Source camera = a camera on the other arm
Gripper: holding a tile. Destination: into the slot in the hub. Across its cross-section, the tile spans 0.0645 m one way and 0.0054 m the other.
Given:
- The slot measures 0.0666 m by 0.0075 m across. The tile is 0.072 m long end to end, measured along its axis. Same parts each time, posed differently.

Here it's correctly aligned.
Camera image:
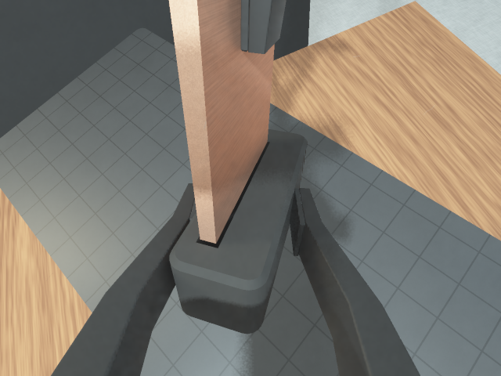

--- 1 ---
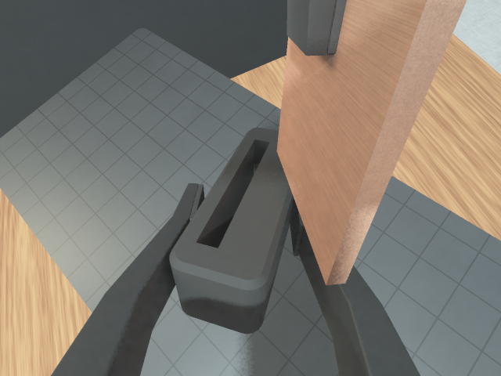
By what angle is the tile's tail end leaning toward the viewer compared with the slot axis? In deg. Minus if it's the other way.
0
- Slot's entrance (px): x=240, y=181
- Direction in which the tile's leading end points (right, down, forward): [-0.03, 0.76, 0.64]

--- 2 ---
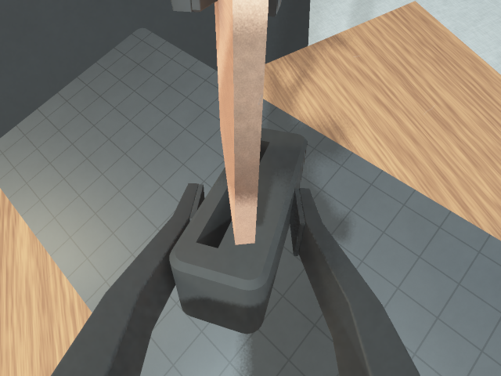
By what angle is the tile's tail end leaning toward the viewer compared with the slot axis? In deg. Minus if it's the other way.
0
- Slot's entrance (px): x=240, y=181
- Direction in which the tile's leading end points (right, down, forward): [-0.03, 0.76, 0.64]

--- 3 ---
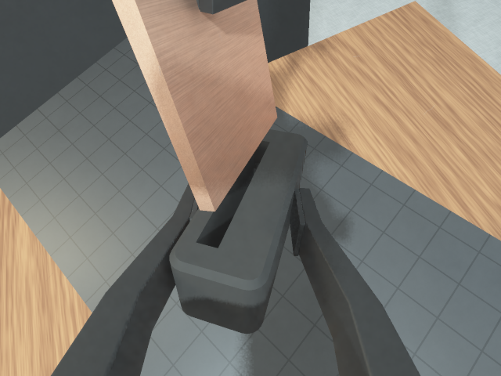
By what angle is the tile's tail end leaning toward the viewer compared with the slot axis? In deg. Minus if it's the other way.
-5
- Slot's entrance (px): x=240, y=181
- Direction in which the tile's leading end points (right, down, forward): [0.22, 0.79, 0.57]

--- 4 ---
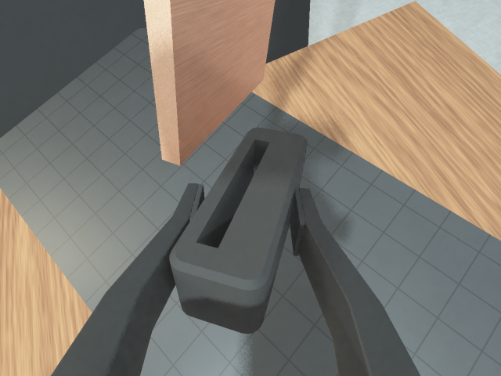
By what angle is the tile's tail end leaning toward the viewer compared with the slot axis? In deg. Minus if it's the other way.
+3
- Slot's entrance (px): x=240, y=181
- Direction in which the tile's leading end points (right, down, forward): [-0.12, 0.73, 0.68]

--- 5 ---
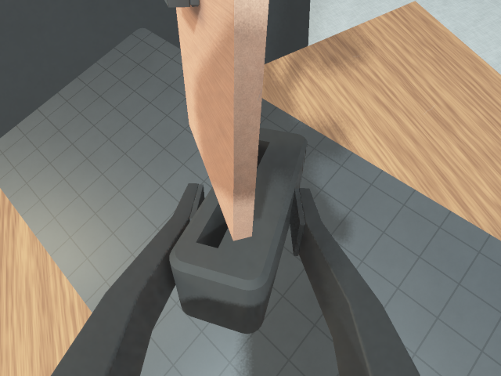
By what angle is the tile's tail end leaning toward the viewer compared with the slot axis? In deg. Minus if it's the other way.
+2
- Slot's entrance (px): x=240, y=181
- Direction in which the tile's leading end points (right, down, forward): [-0.04, 0.74, 0.67]

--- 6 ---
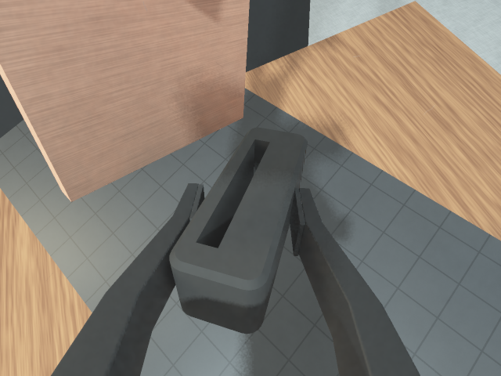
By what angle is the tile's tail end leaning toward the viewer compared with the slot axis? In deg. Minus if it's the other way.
+4
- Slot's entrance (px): x=240, y=181
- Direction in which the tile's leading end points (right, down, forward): [-0.07, 0.73, 0.68]

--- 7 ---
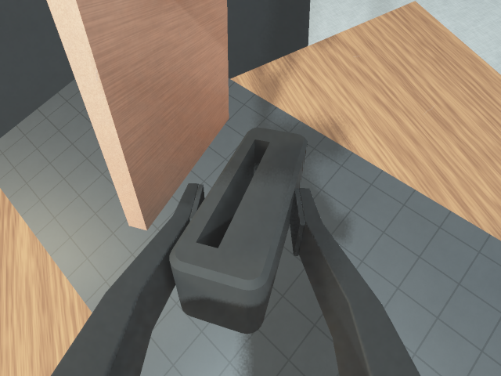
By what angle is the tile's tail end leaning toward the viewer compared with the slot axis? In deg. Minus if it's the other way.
+2
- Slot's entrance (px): x=240, y=181
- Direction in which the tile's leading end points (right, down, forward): [-0.04, 0.75, 0.66]
